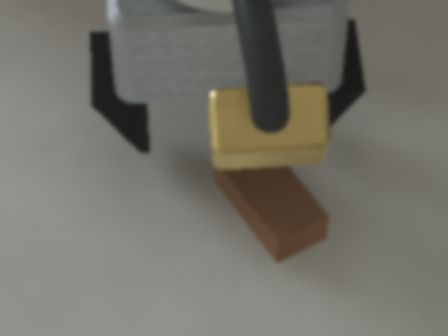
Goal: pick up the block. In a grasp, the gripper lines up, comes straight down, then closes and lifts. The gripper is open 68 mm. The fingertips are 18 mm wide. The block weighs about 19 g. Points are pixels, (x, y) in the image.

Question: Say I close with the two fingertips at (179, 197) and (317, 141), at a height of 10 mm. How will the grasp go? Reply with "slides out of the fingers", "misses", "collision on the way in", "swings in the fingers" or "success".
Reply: success
